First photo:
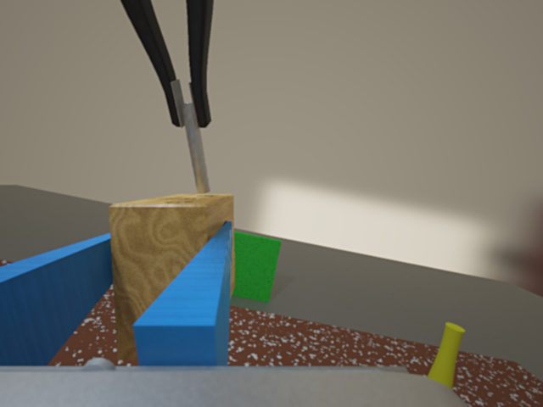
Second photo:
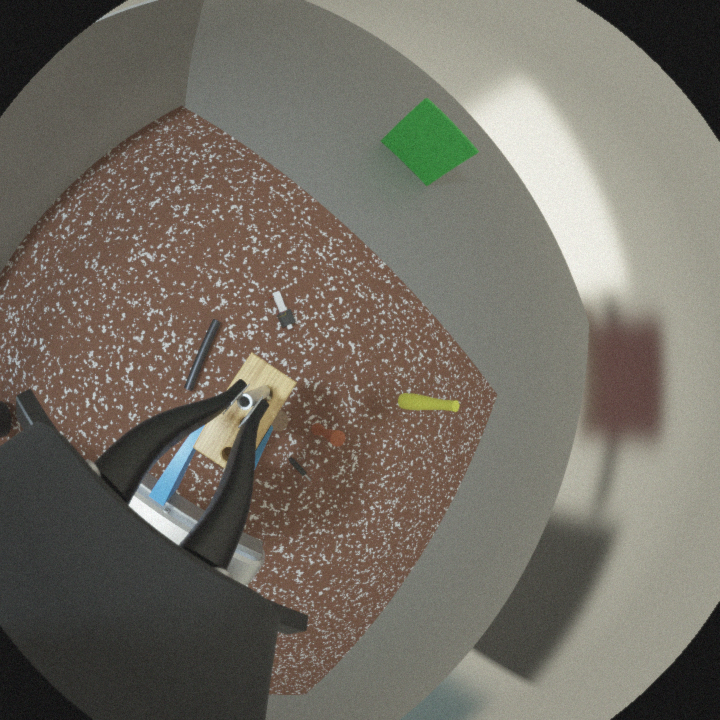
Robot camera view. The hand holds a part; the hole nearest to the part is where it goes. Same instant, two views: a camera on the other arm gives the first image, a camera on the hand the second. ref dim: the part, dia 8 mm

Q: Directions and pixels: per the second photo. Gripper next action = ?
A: Swing the part's back end 11.8° right and 9.9° up in the image, pivoting on its tip. Shift the part 1.1 mm right and 1.6 mm down in the image. Then slide it straight in.

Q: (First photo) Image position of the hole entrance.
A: (206, 195)

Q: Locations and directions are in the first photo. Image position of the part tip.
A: (203, 191)

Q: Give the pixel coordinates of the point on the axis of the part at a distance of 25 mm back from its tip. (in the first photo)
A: (196, 150)

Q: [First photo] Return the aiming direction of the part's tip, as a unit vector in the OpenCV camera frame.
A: [0.09, 0.94, 0.34]

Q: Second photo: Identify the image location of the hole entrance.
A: (265, 393)

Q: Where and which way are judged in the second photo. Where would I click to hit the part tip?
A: (264, 391)

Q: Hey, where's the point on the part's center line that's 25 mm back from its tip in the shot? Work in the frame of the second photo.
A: (256, 395)

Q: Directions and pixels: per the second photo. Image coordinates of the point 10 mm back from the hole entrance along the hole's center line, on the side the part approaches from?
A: (266, 392)

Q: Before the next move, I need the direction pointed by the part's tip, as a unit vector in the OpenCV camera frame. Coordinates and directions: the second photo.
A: [-0.13, -0.03, 0.99]

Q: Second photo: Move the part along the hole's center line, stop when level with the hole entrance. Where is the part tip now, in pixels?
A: (264, 391)

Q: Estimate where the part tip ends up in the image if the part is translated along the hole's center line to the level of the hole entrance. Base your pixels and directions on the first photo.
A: (204, 195)

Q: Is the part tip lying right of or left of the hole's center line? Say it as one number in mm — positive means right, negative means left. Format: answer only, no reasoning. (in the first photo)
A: -1.5

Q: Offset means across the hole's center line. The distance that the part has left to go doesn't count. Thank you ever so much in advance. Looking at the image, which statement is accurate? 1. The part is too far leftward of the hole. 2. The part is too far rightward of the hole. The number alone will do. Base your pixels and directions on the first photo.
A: 1
